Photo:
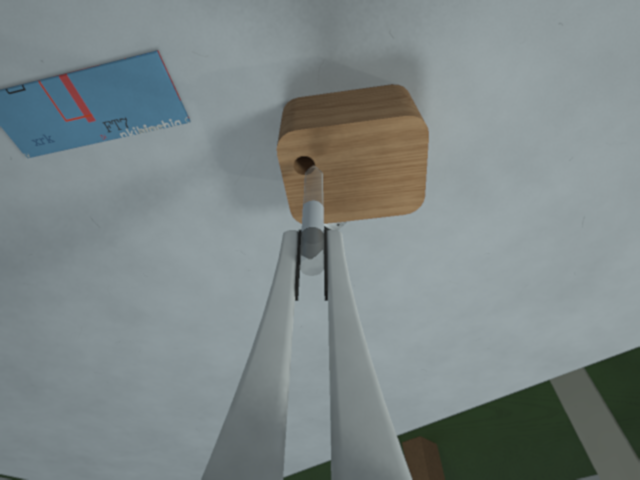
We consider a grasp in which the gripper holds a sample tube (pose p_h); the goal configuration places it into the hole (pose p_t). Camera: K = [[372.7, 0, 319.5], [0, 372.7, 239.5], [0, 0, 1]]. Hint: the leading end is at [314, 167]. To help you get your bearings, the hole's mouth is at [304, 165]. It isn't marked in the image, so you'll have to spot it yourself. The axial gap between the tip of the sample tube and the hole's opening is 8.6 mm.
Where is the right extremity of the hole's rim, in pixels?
[315, 165]

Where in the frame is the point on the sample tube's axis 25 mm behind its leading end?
[313, 198]

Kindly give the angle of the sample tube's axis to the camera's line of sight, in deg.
30

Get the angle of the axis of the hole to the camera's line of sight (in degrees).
30

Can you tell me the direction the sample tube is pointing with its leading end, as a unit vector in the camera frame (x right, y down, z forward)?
[0.00, -0.65, 0.76]

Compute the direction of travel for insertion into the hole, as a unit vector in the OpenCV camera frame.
[-0.01, -0.66, 0.75]

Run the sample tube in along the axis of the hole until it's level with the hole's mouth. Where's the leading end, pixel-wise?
[314, 158]

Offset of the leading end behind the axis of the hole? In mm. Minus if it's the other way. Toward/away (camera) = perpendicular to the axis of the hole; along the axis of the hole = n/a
-4

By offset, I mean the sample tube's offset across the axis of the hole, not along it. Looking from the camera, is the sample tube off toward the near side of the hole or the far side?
Near side

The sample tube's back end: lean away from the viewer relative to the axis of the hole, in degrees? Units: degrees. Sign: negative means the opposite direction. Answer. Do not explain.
0
